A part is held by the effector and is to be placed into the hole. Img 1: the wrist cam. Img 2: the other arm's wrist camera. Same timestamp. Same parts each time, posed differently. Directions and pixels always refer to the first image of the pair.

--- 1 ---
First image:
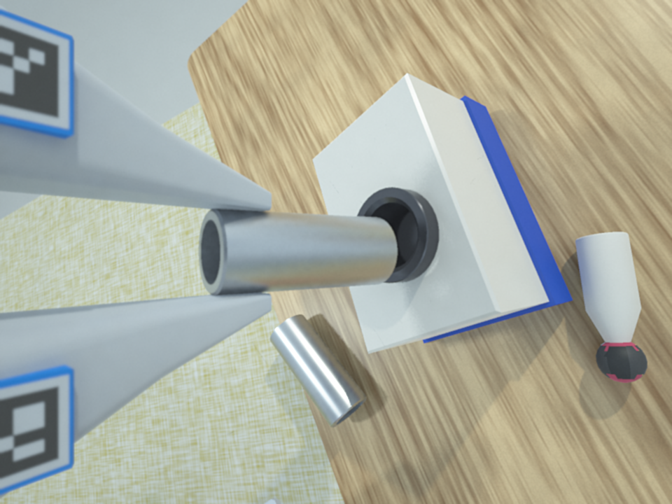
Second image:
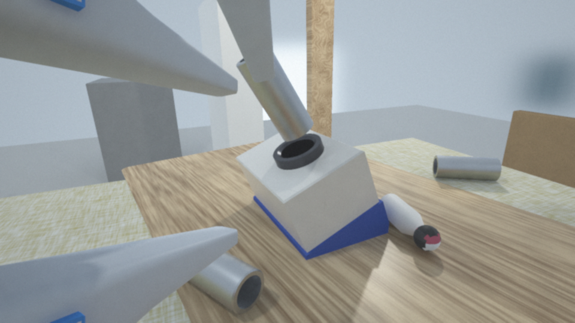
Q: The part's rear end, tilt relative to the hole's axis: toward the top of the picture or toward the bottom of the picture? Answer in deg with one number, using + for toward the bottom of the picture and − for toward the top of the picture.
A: 1
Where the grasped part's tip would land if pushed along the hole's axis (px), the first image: (398, 251)

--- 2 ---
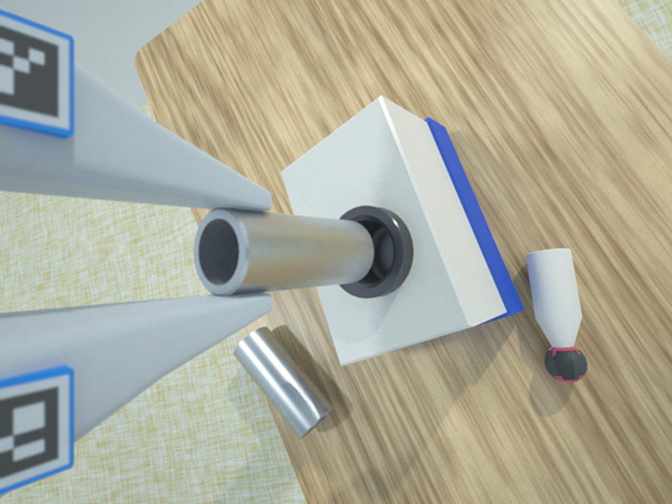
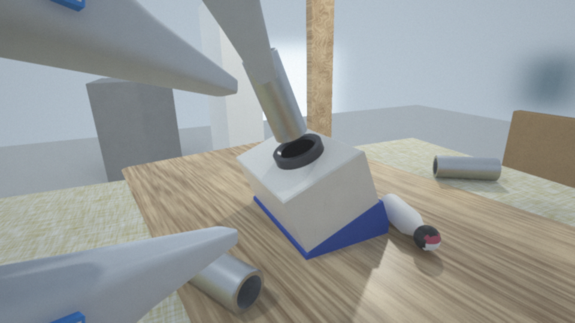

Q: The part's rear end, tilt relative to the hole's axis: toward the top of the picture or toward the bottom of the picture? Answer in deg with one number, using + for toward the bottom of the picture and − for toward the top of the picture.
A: 0
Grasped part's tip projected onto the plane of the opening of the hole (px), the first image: (362, 251)

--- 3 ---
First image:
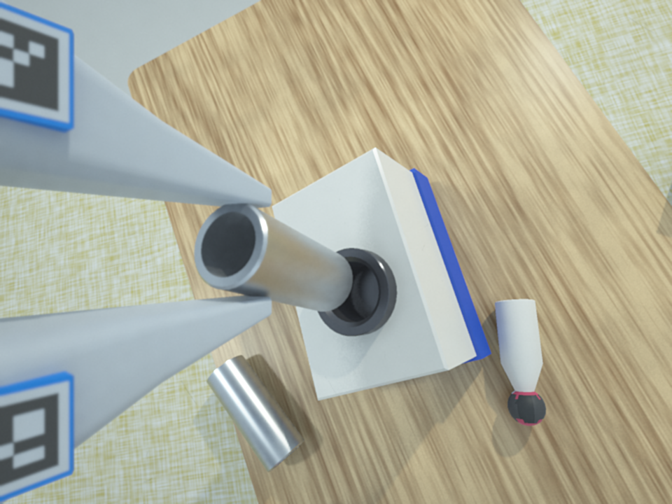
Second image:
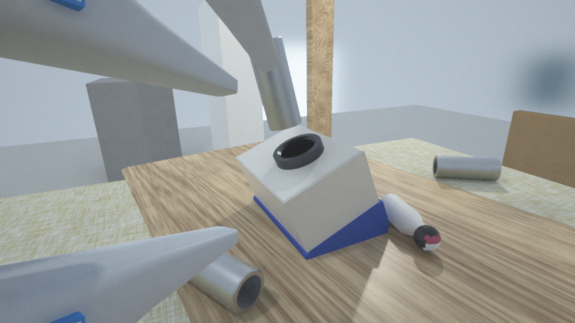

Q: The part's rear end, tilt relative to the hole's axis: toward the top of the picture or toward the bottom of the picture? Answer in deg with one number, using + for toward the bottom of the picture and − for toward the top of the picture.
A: -8
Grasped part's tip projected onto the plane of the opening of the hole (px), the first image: (346, 282)

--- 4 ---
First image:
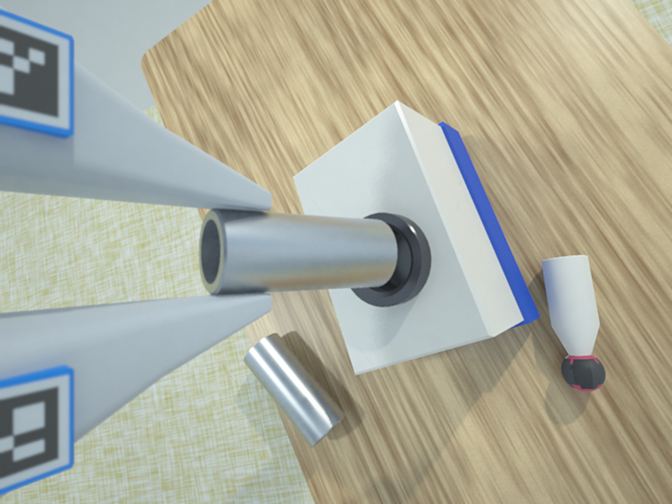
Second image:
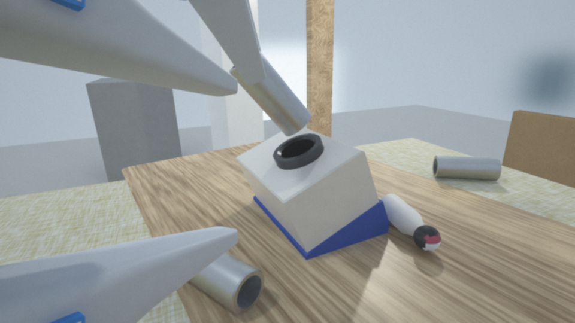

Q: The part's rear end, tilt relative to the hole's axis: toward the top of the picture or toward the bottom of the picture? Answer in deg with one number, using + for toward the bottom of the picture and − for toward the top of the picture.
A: -1
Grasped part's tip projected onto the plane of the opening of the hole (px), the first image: (394, 253)

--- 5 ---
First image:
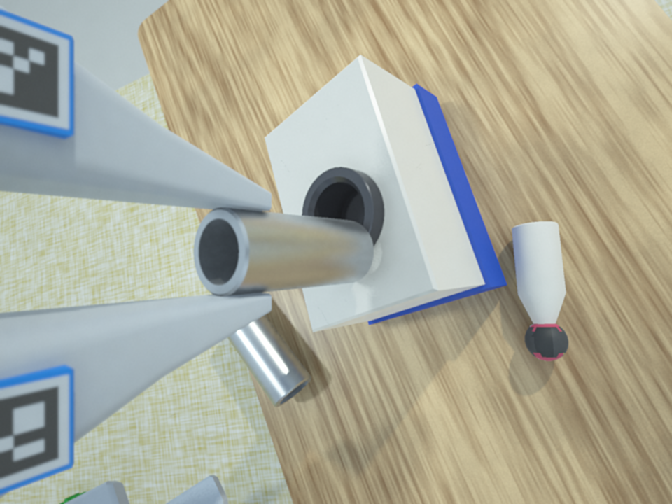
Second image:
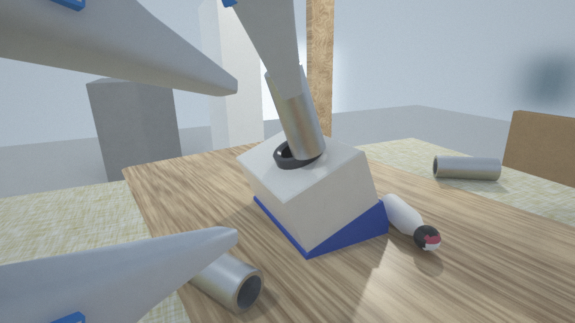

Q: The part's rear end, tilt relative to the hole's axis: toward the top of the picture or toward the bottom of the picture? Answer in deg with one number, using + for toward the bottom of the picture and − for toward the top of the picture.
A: 0
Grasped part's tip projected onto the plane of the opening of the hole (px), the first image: (348, 252)

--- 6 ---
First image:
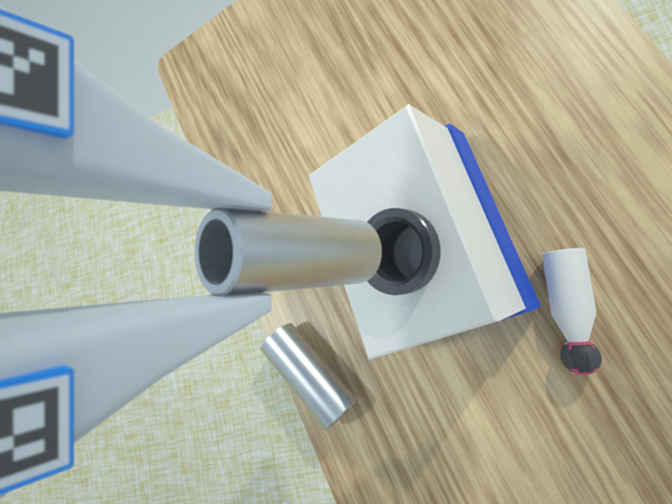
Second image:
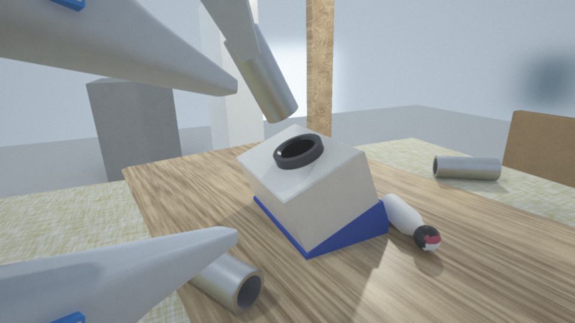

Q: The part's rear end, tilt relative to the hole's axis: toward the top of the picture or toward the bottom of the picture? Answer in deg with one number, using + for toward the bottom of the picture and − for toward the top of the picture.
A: 0
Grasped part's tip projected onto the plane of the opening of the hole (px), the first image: (391, 251)
